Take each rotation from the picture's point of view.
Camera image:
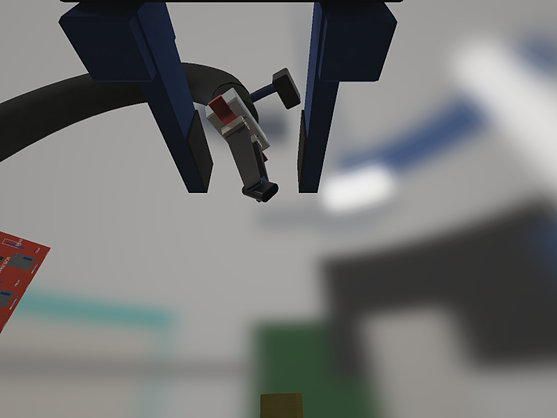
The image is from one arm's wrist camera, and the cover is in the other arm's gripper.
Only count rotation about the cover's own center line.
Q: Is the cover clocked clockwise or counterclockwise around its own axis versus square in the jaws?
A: clockwise
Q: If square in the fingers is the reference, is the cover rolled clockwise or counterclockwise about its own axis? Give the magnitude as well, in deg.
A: clockwise, 17 degrees
